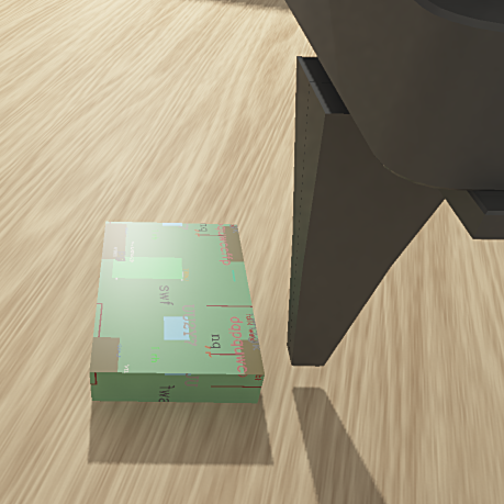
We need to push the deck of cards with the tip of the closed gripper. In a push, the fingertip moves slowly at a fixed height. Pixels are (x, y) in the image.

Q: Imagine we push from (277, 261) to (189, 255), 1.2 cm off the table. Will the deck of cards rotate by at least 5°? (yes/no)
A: yes

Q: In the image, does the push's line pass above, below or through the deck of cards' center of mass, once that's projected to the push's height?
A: Above it

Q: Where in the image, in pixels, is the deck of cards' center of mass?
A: (173, 302)

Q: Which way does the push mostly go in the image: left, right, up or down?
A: left
